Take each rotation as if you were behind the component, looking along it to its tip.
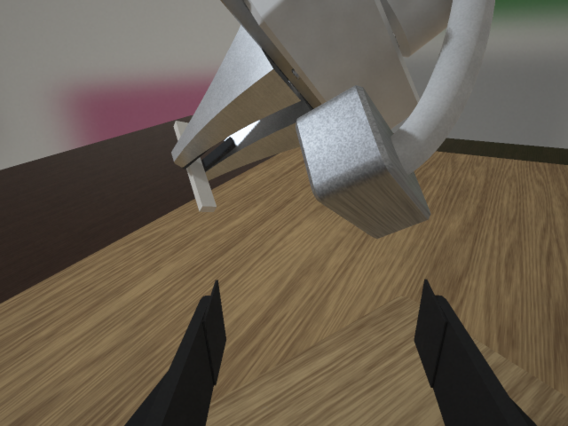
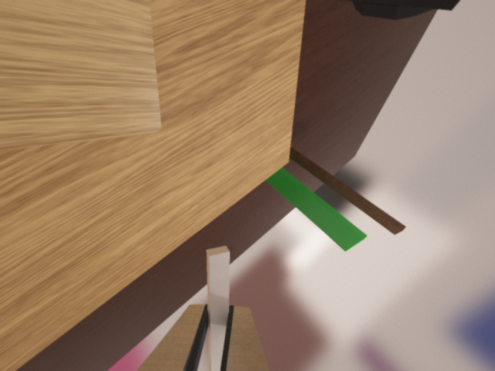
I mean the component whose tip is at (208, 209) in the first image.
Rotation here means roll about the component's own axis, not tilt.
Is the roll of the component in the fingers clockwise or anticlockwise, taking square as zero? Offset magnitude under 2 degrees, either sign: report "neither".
clockwise
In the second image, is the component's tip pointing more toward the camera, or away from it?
toward
